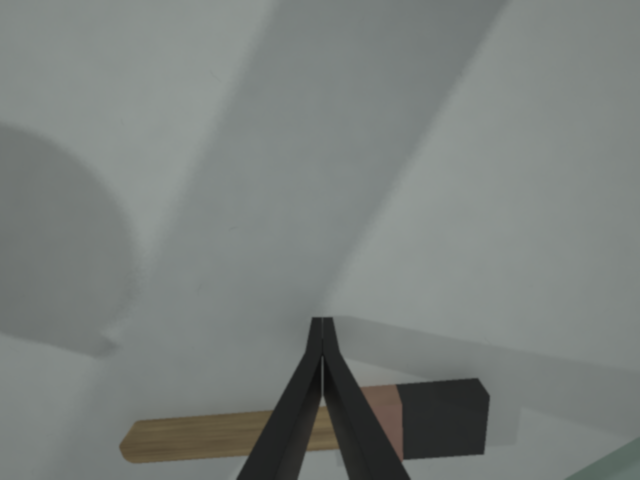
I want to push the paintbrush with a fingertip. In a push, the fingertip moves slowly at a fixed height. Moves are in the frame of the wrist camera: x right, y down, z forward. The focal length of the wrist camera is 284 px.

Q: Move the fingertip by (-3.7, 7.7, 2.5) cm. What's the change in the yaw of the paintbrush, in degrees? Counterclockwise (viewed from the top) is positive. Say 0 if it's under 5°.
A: 22

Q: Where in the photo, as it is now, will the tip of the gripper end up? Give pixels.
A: (258, 452)
